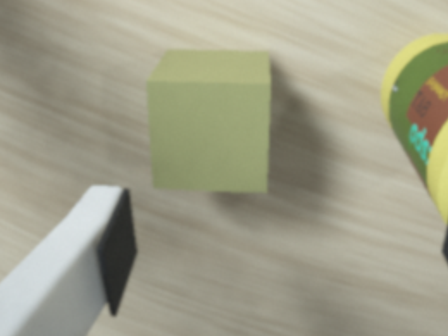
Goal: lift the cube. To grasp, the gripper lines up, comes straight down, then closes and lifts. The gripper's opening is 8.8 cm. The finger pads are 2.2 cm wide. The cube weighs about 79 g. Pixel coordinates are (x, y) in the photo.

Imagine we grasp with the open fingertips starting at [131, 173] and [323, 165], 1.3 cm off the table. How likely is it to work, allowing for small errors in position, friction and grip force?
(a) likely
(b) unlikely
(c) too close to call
c
